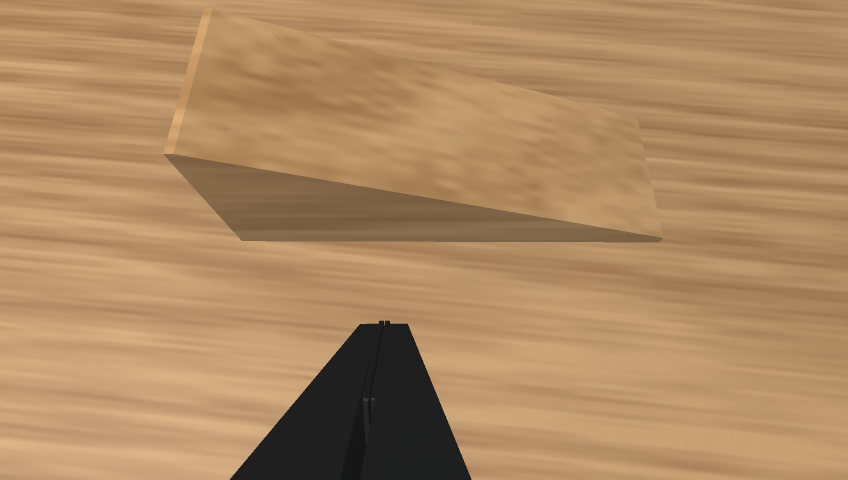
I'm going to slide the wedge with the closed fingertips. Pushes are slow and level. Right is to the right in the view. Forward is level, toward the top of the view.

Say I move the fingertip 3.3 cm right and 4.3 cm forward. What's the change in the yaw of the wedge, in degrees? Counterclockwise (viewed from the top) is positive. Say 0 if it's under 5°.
17
